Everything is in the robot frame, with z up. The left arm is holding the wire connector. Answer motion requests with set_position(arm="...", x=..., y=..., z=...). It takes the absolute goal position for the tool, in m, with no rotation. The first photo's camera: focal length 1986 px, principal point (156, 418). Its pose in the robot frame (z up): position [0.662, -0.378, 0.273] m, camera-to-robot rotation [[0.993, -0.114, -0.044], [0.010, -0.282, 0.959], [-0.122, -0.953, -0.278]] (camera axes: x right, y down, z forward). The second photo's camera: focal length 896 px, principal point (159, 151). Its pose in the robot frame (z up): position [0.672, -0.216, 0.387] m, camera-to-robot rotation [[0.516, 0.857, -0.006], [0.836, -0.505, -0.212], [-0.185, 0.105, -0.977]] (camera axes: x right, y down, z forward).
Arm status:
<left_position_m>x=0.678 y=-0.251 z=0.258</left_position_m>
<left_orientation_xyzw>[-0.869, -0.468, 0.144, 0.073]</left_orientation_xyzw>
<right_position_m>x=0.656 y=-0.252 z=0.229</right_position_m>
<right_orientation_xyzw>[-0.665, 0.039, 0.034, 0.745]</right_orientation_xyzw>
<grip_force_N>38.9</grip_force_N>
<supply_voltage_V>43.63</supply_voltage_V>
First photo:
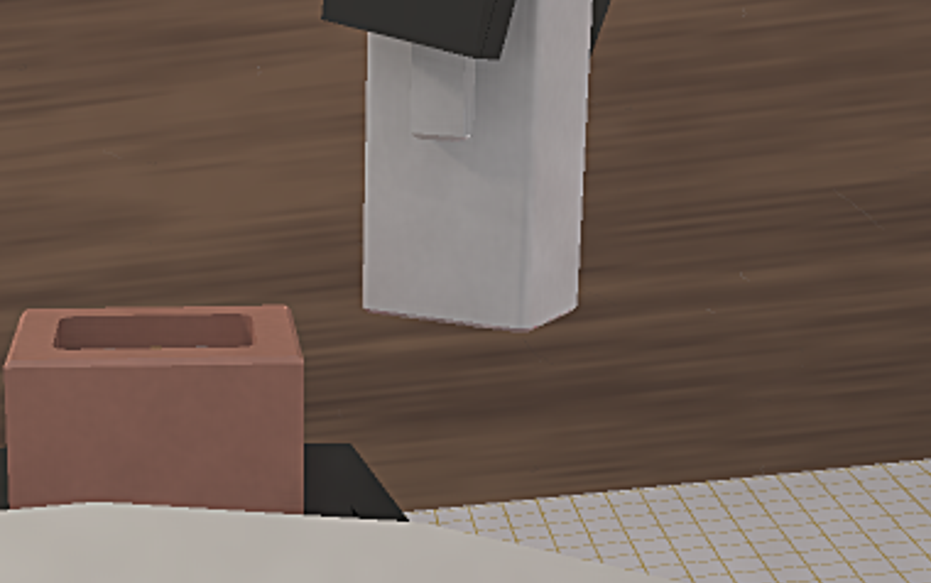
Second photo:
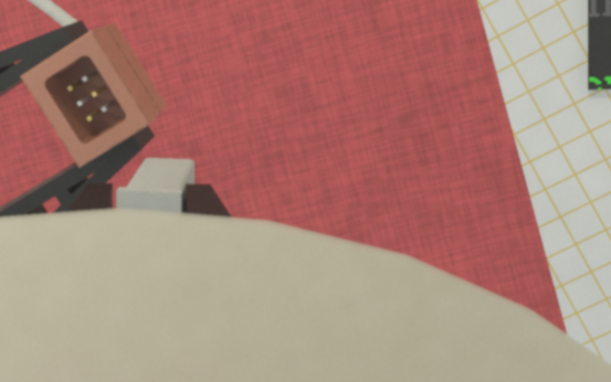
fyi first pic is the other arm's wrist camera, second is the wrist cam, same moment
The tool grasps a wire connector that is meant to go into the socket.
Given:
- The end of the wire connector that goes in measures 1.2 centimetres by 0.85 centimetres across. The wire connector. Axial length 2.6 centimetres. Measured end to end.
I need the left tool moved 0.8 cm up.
set_position(arm="left", x=0.678, y=-0.251, z=0.266)

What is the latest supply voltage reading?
43.63 V

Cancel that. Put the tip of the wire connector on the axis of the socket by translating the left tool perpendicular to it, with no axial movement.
set_position(arm="left", x=0.658, y=-0.255, z=0.260)
